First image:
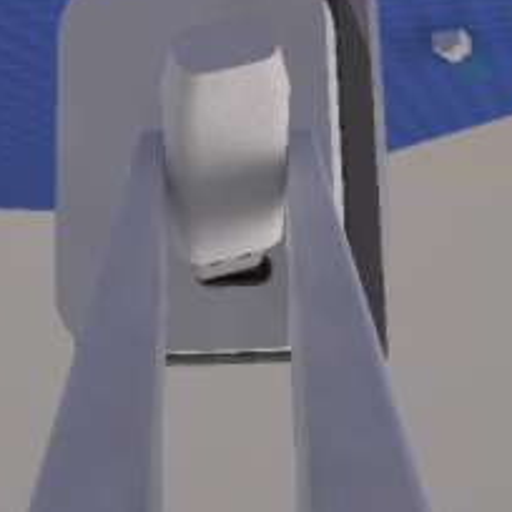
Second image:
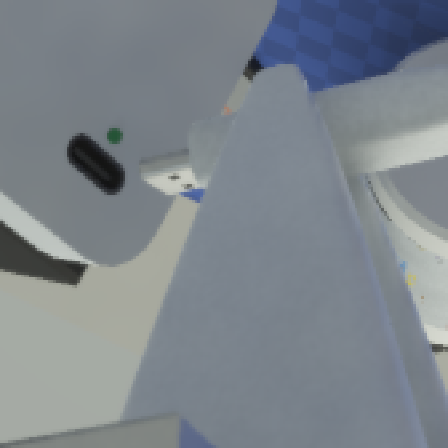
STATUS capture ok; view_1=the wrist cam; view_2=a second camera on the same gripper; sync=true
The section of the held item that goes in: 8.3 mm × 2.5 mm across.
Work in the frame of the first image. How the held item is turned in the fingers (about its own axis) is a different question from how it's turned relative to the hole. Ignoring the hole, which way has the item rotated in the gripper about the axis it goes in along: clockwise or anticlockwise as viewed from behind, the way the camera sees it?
anticlockwise
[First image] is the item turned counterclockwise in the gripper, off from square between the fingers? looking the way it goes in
yes
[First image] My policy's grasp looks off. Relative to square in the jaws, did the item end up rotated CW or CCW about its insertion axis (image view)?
CCW
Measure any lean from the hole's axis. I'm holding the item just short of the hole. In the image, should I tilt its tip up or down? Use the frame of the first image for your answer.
Up
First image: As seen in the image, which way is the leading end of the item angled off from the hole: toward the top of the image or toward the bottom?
bottom
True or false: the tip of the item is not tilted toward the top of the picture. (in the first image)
True
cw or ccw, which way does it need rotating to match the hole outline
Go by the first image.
cw
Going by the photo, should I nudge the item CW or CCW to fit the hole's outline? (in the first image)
Nudge it 18° CW.
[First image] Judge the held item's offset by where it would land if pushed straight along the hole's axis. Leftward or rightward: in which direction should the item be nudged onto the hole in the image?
Leftward
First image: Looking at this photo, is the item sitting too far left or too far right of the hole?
It's sitting too far right.
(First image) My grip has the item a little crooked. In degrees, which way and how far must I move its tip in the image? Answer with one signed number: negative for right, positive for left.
-11°
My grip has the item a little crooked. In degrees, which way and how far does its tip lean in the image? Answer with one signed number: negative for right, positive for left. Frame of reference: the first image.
11°
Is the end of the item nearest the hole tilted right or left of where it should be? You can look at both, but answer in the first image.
left
